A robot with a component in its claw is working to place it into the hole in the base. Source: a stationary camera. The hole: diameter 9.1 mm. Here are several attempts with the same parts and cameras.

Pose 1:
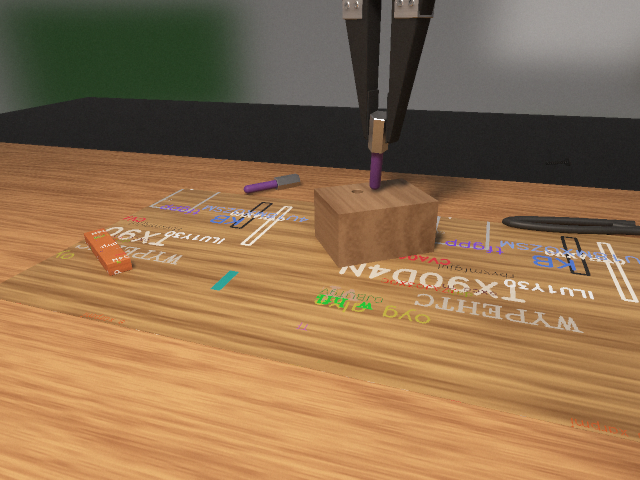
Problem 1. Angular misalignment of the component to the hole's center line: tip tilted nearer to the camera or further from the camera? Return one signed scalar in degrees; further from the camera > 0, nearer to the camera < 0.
17.9
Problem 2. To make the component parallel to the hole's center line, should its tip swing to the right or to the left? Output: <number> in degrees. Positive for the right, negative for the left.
1.8
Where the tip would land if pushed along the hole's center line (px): (374, 191)
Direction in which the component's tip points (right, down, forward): [0.01, 0.74, 0.68]
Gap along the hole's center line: 0.23 cm

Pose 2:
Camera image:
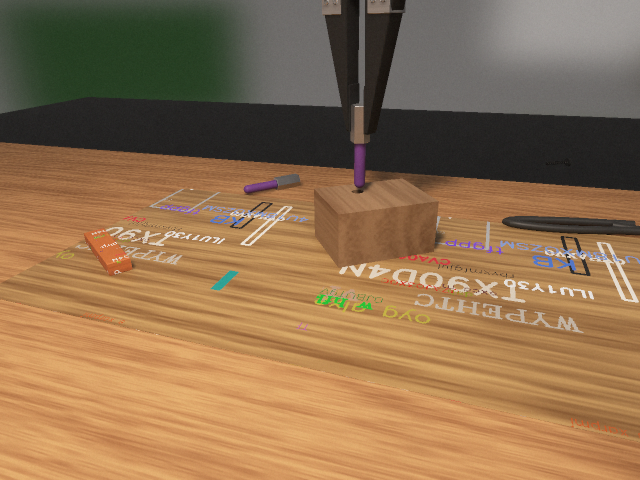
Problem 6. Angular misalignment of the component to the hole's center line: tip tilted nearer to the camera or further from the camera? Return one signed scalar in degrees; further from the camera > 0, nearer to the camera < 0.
0.8
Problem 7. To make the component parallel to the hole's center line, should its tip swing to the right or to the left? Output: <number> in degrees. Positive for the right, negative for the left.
-0.2
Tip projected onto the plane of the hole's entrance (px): (359, 191)
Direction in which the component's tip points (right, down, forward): [0.01, 0.90, 0.43]
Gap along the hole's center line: 0.34 cm

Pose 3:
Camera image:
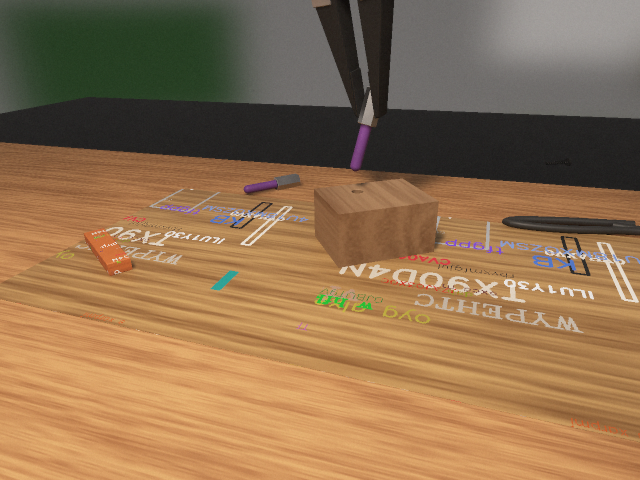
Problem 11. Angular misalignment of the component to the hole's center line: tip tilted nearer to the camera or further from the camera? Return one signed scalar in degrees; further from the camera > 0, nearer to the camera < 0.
-8.7
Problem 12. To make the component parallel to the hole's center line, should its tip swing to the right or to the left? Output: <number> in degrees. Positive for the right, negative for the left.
14.1
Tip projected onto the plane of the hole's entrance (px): (354, 190)
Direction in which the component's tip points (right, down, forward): [-0.24, 0.93, 0.28]
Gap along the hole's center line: 1.54 cm
